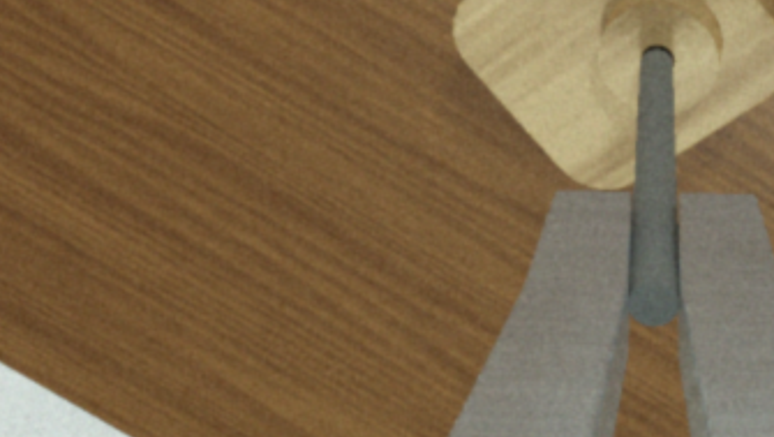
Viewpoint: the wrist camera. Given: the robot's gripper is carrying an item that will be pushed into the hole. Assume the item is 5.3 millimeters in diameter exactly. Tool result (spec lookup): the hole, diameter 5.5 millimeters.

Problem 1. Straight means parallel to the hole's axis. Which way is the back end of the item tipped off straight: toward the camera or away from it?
The back end is tipped toward the camera.
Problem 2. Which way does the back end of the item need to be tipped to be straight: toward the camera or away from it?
The back end needs to be tipped away from the camera.
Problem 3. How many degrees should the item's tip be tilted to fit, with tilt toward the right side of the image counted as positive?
5.3°
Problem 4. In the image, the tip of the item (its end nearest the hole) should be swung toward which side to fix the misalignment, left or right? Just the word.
right
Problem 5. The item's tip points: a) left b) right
a
